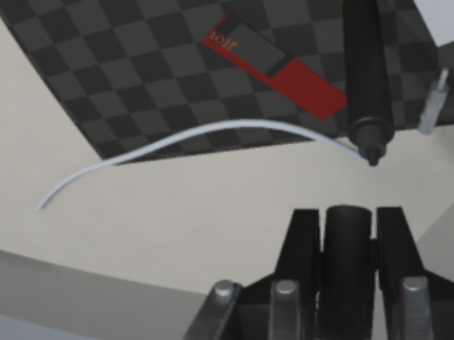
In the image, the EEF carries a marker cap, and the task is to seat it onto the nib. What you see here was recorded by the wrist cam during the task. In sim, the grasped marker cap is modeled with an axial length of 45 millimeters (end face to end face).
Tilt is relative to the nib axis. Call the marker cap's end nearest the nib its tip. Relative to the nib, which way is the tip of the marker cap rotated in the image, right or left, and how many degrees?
Right, 7 degrees
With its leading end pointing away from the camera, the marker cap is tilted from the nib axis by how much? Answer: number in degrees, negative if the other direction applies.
-16
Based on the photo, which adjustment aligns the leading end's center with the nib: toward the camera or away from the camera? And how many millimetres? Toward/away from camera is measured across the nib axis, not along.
Toward, 0.5 mm
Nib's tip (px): [373, 163]
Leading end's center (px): [349, 211]
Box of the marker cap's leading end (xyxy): [326, 204, 372, 217]
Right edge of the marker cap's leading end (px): [372, 212]
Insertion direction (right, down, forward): [-0.02, -0.78, 0.63]
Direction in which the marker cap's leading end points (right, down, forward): [0.08, -0.92, 0.38]
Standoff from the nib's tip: 19.6 mm
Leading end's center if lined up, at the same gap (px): [377, 208]
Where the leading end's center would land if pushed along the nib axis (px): [347, 166]
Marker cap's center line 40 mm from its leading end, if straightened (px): [353, 322]
